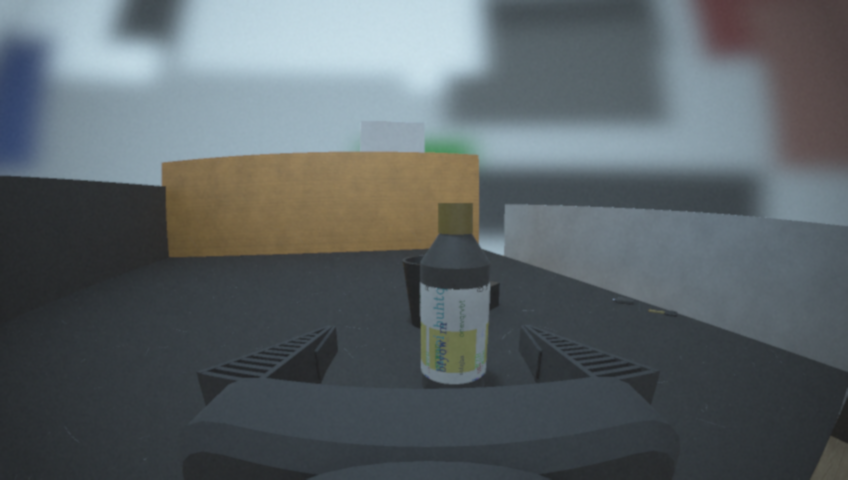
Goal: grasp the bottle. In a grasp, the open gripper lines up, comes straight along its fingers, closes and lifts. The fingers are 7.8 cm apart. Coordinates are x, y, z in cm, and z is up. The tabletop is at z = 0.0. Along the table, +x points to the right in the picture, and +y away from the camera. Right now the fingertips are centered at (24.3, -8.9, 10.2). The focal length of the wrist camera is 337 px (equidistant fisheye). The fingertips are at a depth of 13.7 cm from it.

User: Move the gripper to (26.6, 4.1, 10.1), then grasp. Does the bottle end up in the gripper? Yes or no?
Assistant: Yes

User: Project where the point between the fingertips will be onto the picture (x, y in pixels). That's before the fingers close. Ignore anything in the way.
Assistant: (454, 275)
